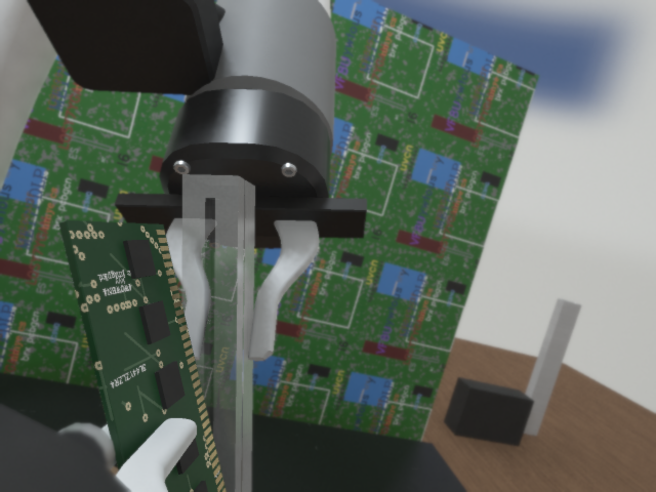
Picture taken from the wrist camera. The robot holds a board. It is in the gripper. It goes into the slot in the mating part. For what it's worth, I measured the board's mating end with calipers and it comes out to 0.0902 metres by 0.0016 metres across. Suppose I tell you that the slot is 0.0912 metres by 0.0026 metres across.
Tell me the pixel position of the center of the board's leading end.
(202, 401)
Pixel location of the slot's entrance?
(208, 372)
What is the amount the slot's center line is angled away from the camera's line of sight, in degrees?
24
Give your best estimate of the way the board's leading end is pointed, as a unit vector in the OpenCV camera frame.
[0.10, -0.05, 0.99]
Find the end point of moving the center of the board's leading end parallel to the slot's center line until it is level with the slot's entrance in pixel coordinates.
(208, 393)
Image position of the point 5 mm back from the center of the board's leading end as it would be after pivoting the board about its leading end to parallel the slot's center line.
(195, 409)
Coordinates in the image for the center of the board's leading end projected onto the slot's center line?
(202, 378)
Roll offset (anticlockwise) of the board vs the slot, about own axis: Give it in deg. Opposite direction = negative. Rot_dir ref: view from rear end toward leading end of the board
14
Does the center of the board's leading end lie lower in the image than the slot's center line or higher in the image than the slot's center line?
Lower
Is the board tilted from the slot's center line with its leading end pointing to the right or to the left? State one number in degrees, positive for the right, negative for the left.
7
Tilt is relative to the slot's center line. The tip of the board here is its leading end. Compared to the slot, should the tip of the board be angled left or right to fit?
Left.
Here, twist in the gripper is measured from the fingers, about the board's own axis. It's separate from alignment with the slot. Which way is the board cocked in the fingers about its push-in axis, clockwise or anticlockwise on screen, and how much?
anticlockwise, 14°
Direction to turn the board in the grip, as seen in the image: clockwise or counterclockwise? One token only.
clockwise
